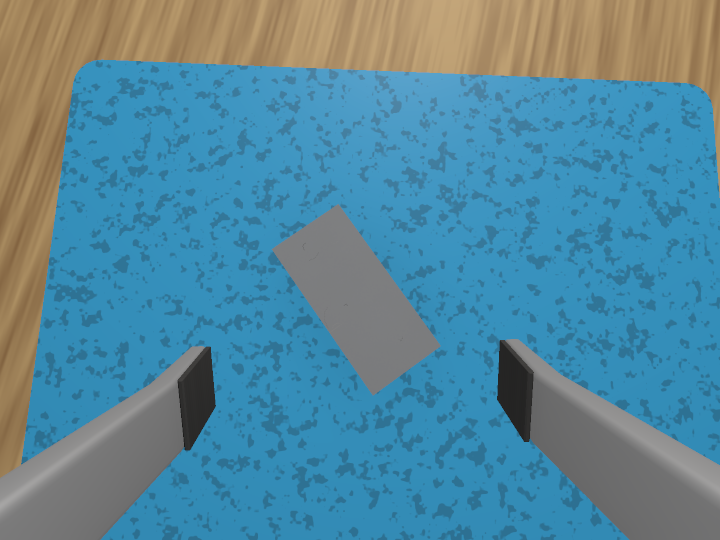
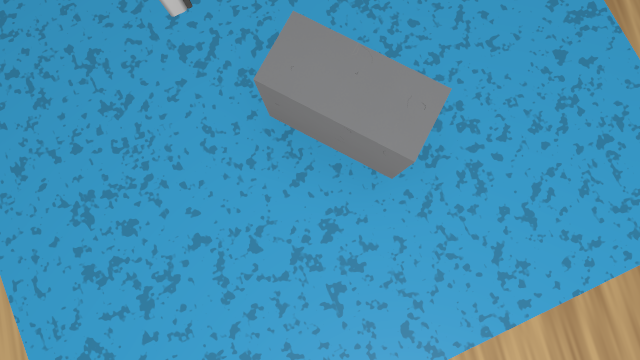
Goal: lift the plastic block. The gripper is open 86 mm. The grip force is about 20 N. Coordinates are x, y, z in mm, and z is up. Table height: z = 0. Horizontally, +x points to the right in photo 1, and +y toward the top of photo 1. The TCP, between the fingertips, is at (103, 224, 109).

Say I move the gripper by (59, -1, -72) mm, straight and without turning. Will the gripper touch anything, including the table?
Yes.

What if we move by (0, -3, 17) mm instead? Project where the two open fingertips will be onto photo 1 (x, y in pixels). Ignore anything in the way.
(193, 394) and (517, 386)

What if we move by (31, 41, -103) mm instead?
(332, 283) and (493, 279)
